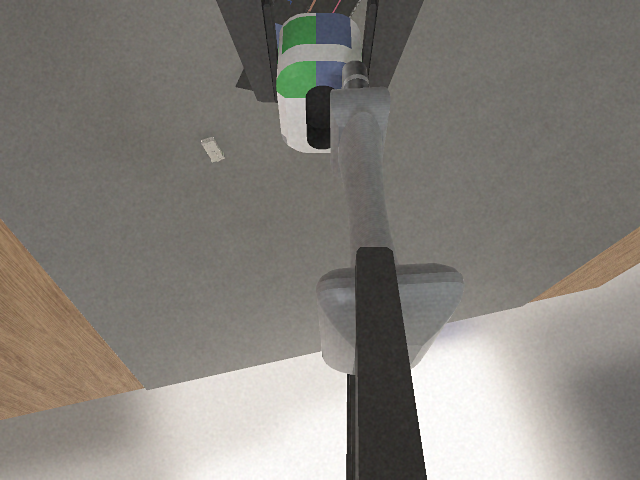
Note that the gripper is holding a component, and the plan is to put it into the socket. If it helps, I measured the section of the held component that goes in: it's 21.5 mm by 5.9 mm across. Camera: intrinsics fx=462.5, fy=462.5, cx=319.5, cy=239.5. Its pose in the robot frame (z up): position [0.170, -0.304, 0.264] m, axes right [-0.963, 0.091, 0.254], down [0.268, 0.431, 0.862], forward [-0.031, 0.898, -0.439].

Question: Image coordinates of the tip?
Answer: (352, 93)

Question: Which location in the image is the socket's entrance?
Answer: (322, 120)

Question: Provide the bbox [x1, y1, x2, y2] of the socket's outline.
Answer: [305, 85, 339, 149]

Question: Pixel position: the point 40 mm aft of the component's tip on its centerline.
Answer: (368, 232)

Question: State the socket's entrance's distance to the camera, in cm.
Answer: 12.9 cm

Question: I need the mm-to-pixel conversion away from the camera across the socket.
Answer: 2.6

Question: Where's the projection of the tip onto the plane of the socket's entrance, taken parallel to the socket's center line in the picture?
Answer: (352, 92)

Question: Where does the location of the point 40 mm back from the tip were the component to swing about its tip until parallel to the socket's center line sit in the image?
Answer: (359, 232)

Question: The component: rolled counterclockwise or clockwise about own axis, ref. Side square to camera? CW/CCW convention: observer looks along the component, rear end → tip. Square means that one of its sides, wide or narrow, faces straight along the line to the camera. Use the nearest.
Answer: clockwise

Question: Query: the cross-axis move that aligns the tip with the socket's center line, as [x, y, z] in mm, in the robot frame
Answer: [8.3, 9.2, -1.7]

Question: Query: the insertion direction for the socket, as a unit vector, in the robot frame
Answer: [-0.25, 0.05, -0.97]

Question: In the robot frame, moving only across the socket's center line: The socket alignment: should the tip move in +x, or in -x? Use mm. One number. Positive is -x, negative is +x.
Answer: -8

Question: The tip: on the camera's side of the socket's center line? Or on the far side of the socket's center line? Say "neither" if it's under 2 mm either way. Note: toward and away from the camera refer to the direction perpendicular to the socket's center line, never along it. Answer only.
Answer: camera's side

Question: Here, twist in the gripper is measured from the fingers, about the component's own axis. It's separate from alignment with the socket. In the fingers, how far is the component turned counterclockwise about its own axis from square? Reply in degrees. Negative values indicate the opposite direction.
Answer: -0.1

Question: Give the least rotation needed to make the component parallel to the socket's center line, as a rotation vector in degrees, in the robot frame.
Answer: [0, 3, 0]

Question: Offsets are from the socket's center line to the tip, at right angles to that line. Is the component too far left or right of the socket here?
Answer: right

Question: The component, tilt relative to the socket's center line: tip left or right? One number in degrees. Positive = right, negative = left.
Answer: -2.9

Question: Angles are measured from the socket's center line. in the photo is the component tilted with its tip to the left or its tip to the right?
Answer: left
